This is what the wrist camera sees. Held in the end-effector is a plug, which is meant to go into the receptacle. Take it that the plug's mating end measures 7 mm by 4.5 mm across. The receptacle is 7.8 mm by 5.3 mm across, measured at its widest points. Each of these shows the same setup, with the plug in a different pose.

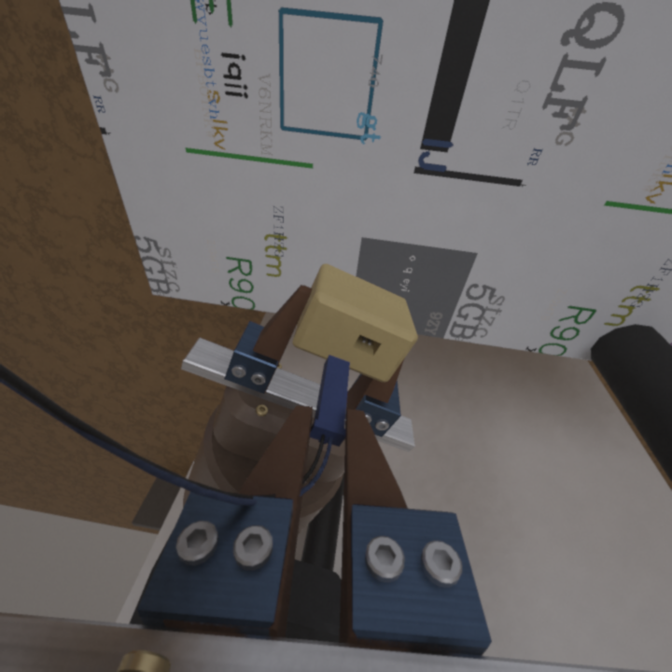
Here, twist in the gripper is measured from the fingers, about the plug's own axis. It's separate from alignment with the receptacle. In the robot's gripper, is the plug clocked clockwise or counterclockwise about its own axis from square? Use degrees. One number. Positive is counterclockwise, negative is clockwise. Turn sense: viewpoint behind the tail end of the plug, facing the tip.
-18
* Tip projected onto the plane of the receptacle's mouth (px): (337, 352)

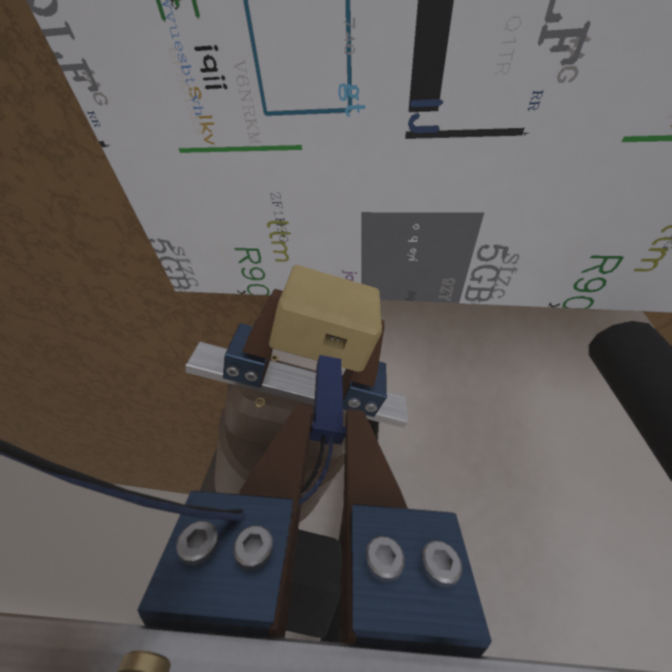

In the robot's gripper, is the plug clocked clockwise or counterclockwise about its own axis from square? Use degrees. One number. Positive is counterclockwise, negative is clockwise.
-11
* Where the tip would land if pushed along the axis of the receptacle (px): (332, 336)

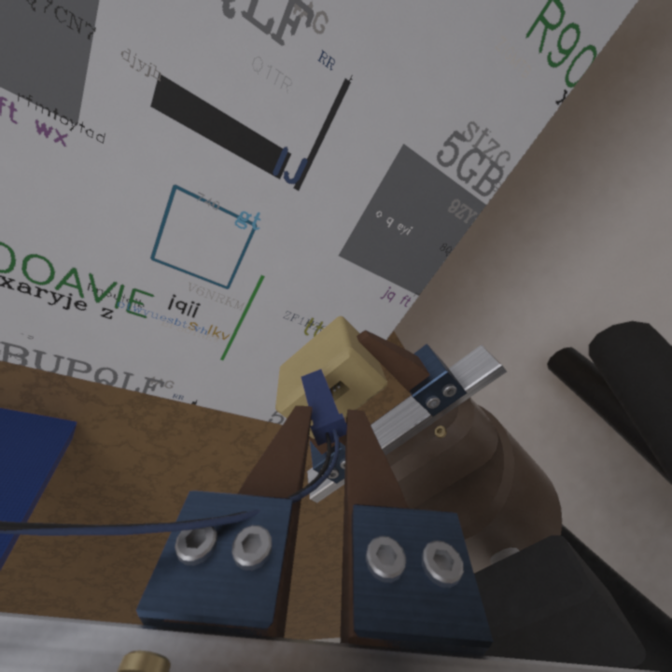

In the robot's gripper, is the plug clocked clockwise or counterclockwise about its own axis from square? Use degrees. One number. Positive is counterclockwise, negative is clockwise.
22
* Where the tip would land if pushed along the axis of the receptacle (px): (312, 369)

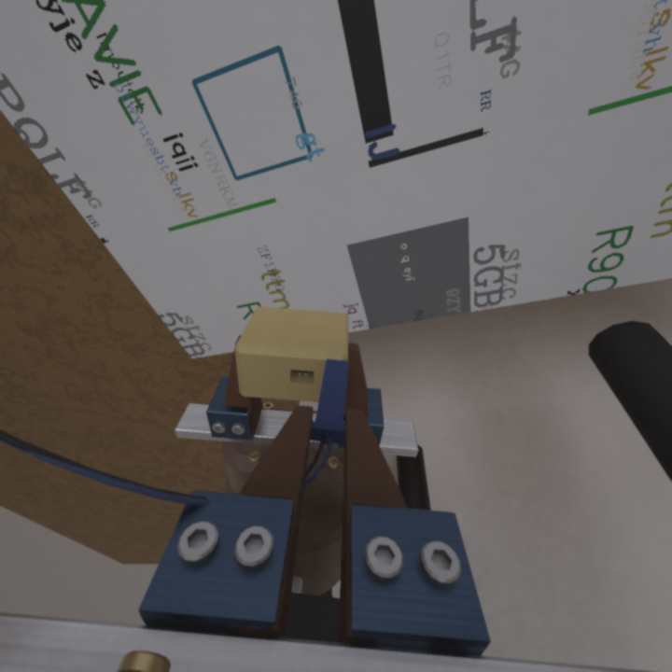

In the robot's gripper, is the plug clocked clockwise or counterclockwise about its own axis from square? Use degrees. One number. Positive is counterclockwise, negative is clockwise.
0
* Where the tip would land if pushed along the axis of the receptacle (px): (337, 363)

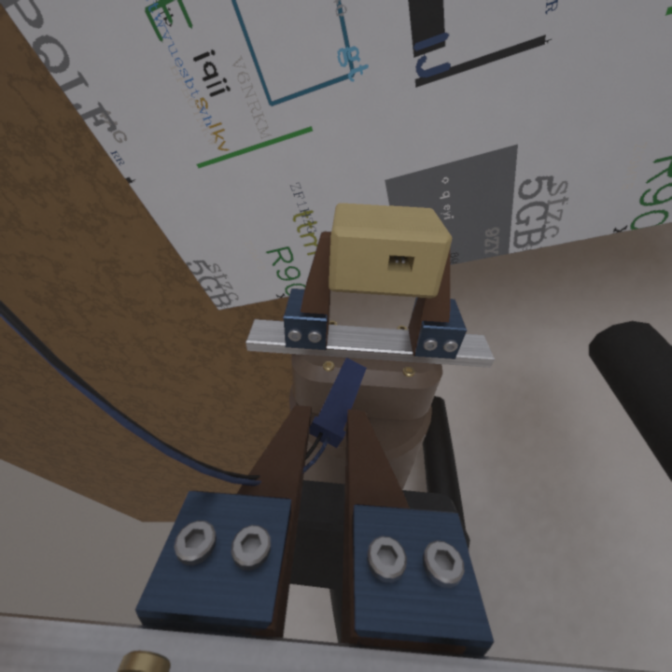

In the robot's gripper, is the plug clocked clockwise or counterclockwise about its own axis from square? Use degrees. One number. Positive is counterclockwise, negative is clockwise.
-17
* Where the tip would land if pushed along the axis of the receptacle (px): (354, 331)

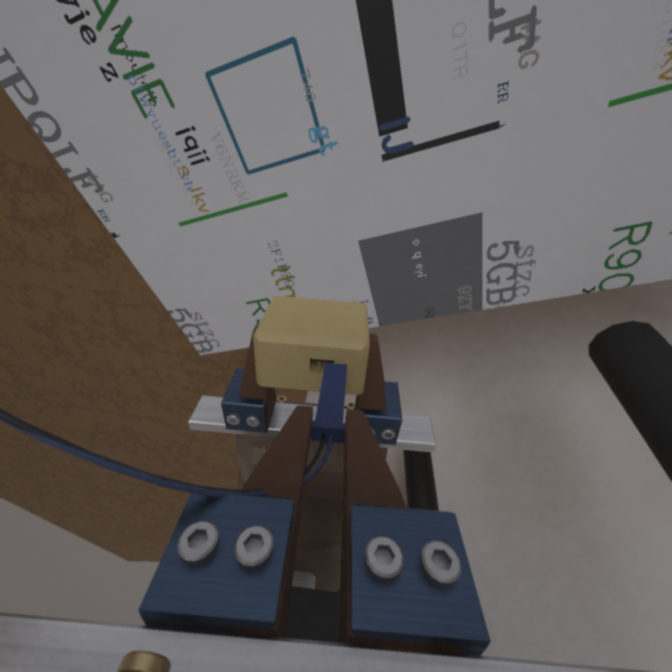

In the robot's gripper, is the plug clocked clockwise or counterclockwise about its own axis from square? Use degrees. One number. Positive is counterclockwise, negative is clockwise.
2
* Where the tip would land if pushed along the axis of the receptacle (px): (336, 368)

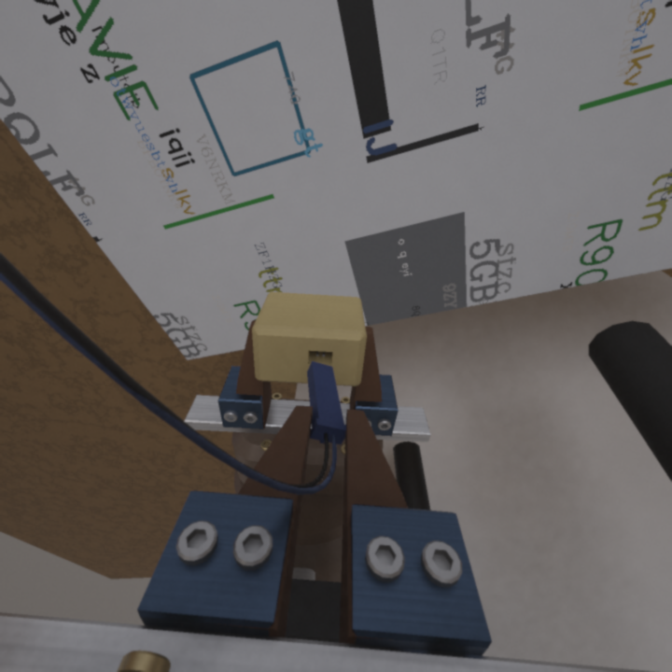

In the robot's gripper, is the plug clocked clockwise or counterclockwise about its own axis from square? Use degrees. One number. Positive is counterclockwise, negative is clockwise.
-19
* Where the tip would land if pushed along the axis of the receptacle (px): (320, 362)

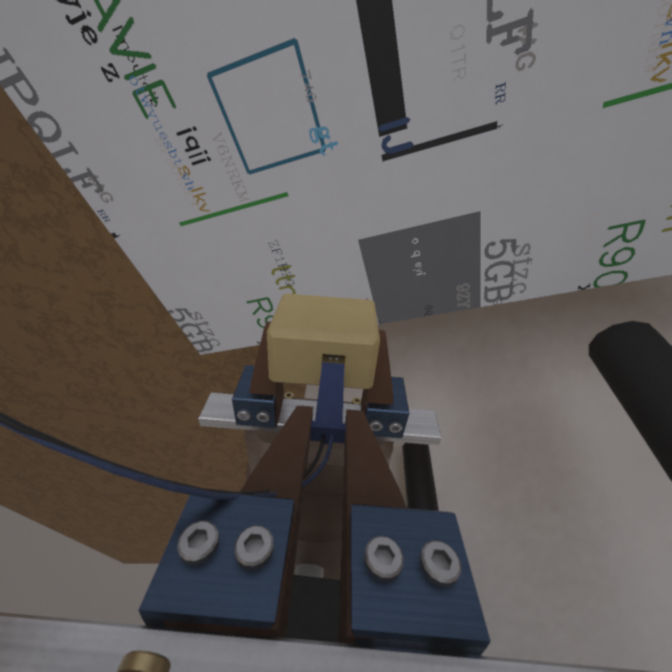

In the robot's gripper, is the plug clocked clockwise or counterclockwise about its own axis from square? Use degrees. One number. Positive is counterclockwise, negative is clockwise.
0
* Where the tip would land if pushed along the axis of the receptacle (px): (333, 361)
